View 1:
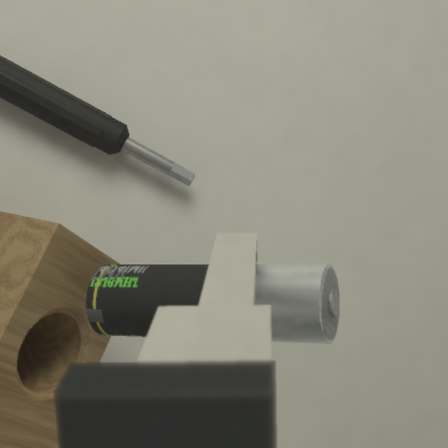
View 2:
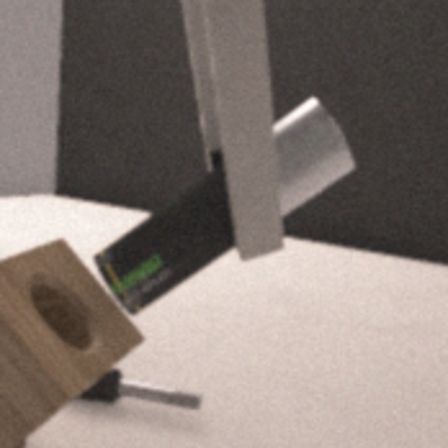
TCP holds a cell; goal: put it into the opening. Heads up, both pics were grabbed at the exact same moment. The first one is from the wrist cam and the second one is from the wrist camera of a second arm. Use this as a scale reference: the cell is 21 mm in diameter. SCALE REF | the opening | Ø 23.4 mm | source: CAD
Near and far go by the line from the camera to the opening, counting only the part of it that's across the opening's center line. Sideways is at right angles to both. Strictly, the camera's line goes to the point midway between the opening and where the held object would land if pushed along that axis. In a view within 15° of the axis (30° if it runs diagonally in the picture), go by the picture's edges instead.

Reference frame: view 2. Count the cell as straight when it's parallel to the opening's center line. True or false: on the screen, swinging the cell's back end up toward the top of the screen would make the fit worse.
False
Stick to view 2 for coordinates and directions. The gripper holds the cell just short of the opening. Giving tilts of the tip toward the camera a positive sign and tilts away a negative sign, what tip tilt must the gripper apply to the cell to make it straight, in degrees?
-12.8°
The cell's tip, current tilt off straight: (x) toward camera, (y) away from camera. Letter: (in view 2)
x
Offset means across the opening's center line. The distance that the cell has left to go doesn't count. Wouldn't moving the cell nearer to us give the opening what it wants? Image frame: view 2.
Yes
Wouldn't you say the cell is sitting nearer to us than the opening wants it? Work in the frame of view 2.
No
